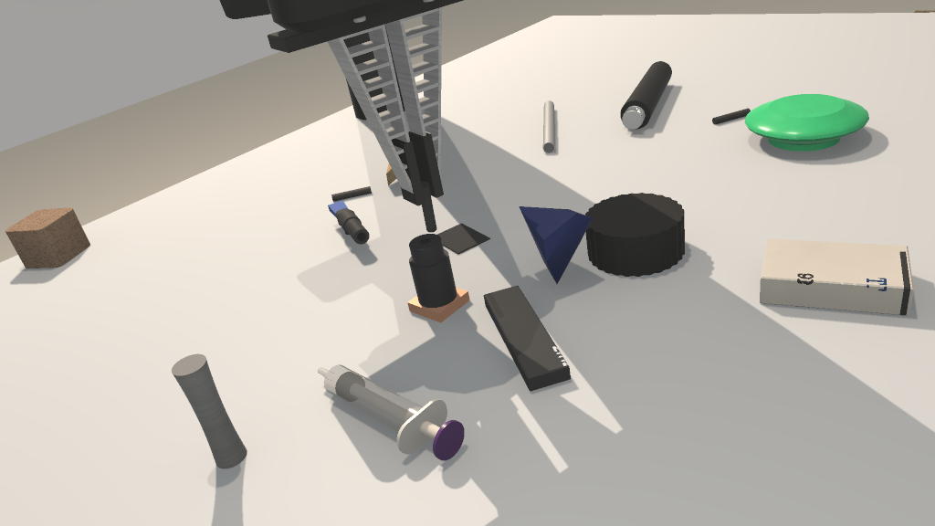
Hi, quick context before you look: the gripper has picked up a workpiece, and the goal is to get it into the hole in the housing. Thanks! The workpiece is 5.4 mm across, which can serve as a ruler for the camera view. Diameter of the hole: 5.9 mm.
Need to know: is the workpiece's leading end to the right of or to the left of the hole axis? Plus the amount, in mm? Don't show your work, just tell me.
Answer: 5 mm right
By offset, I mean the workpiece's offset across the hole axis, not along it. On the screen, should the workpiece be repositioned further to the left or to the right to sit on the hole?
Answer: It should be repositioned further to the left.
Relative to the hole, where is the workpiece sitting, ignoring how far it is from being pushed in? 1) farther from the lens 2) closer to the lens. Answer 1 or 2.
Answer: 1
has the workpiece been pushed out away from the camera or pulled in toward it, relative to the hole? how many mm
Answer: pushed out away from the camera, 6 mm
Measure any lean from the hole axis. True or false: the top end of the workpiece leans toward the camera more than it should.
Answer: True
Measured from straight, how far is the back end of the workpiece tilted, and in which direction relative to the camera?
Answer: 16°, toward the camera
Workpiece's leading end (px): (431,229)
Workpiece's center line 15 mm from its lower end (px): (427,207)
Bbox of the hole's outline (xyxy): [419, 238, 430, 244]
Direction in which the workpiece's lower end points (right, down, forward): [0.10, 0.70, 0.71]
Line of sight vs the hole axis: 63°
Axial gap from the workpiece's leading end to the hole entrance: 3 mm
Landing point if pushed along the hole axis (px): (432,234)
